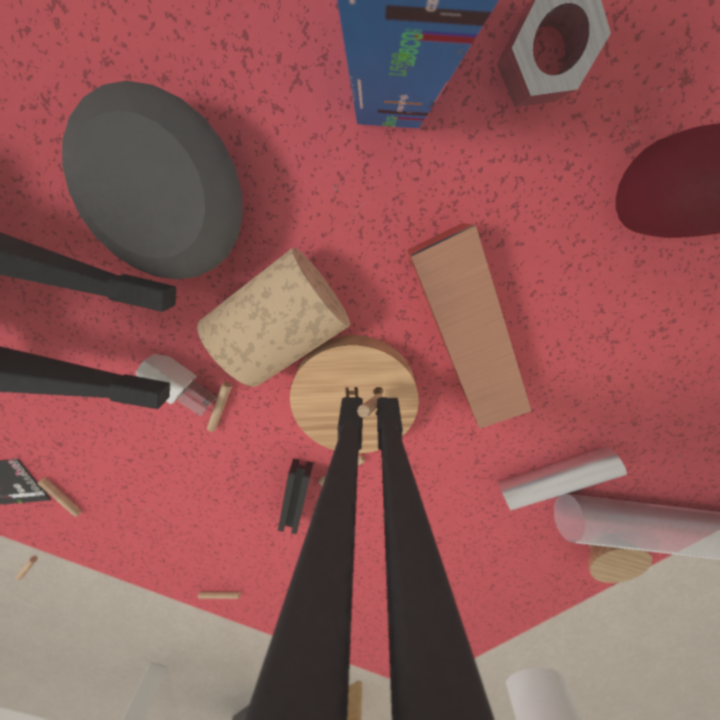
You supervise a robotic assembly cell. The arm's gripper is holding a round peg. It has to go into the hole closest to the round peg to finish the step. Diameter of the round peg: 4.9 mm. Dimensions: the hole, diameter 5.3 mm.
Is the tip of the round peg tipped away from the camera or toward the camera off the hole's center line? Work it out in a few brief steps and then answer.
Tip at (378, 398)
30 mm back along its center line: (365, 409)
If it were straight, that would be at (380, 440)
The difference has a component of 26.2 px toward the camera
At about 2.06 px/mm, that's 26.2 / 2.06 = 12.7 mm
Its tail end leans asin(12.7 / 30) = 25° that way, so its tip points away from the camera
Answer: away
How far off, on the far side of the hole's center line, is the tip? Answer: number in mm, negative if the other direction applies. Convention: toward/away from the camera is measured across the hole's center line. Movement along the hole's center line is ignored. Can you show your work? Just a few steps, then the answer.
Tip at (378, 398), hole at (378, 391)
Gap along the axis ≈ 6.3 mm
Pushed straight in, it lands at (378, 391)
Its miss has a component of 0.1 px away from the camera
Scale that way ≈ 1.71 px/mm
Offset = 0.1 / 1.71 = 0.1 mm
Answer: +0.1
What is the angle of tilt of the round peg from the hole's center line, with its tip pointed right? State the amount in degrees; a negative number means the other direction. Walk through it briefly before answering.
Tip at (378, 398)
30 mm back along its center line: (365, 409)
If it were straight, that would be at (380, 440)
The difference has a component of 13.0 px left
At about 2.56 px/mm, that's 13.0 / 2.56 = 5.1 mm
Its tail end leans asin(5.1 / 30) = 10° that way, so its tip points right
Answer: +10
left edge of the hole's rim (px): (373, 391)
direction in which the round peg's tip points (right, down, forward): [0.22, -0.02, 0.97]
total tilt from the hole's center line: 27°
